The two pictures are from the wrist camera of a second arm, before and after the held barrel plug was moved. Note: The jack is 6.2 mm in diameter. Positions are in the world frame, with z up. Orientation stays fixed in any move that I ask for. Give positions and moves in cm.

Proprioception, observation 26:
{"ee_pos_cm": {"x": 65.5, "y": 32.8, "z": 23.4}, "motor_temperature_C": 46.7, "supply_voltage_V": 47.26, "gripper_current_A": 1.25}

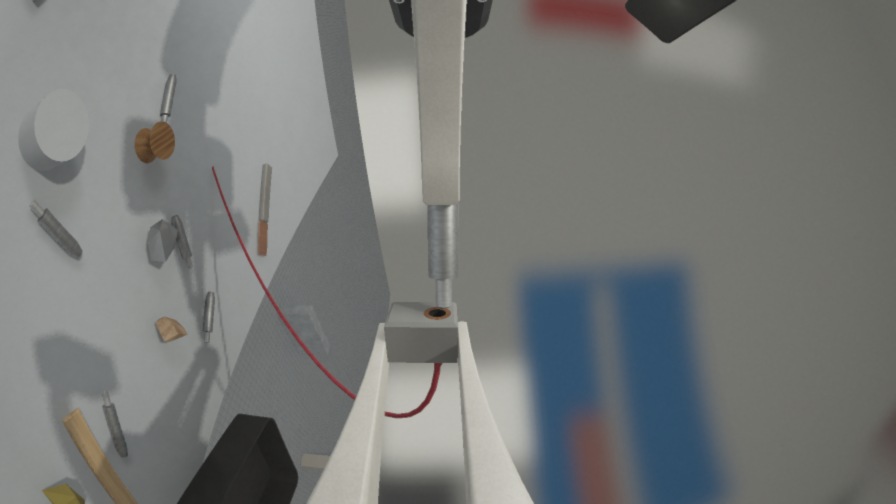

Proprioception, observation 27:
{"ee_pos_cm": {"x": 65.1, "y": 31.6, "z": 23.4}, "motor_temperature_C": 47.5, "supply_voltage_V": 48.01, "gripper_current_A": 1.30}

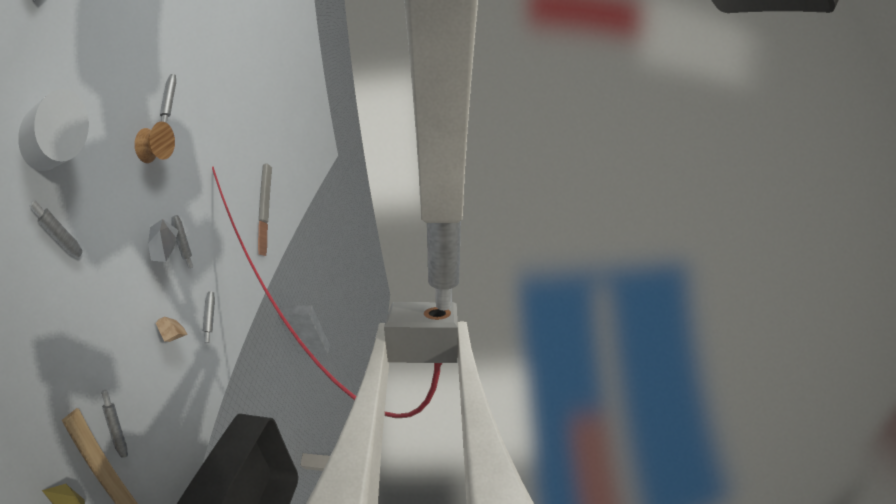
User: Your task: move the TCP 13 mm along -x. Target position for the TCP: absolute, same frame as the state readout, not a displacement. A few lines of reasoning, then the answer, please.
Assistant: Now at {"x": 65.1, "y": 31.6, "z": 23.4}
Move by {"x": -1.3, "y": 0.0, "z": 0.0}
x: 65.1 - 1.3 = 63.8
y: 31.6 + 0.0 = 31.6
z: 23.4 + 0.0 = 23.4
Answer: {"x": 63.8, "y": 31.6, "z": 23.4}
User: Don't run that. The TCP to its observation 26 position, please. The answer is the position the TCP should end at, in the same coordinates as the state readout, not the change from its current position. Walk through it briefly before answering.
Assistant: Now at {"x": 65.1, "y": 31.6, "z": 23.4}
Move by {"x": 0.4, "y": 1.2, "z": 0.0}
x: 65.1 + 0.4 = 65.5
y: 31.6 + 1.2 = 32.8
z: 23.4 + 0.0 = 23.4
Answer: {"x": 65.5, "y": 32.8, "z": 23.4}
